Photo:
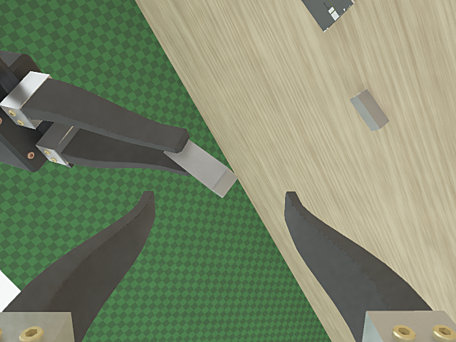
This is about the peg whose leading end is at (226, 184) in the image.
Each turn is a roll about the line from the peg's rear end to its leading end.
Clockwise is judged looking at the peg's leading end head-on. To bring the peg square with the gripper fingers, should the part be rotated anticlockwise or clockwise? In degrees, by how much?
18° clockwise
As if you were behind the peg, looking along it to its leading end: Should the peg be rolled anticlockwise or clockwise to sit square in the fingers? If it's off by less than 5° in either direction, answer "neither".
Anticlockwise
